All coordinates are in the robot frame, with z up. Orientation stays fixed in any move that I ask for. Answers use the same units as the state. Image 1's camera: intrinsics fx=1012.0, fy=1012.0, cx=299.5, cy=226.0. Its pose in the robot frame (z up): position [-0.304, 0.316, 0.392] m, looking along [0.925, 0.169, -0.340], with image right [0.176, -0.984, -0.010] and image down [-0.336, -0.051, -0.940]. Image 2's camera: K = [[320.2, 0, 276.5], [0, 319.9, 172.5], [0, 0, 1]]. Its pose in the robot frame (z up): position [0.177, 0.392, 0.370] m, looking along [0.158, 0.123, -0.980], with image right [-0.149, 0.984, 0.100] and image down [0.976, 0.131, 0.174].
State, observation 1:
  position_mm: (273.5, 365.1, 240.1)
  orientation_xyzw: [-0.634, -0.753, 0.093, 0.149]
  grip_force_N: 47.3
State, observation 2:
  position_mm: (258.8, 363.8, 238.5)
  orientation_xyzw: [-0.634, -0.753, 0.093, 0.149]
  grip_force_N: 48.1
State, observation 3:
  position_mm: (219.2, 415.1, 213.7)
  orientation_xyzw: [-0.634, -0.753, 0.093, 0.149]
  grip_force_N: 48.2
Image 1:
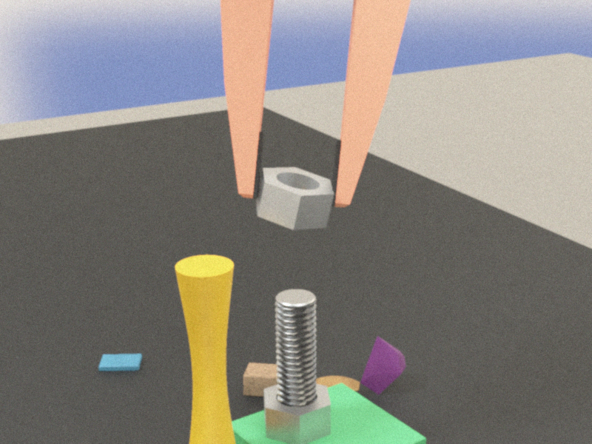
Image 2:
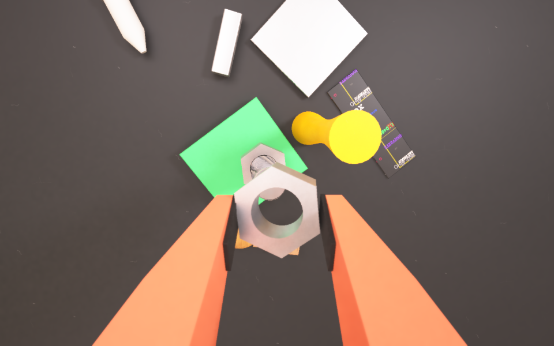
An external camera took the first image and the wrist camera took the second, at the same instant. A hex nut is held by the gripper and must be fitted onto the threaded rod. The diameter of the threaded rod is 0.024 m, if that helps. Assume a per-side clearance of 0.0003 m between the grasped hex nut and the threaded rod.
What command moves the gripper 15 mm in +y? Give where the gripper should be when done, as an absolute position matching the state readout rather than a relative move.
(219.2, 430.1, 213.7)
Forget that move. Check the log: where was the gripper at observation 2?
(258.8, 363.8, 238.5)
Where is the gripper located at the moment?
(219.2, 415.1, 213.7)
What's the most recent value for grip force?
48.2 N
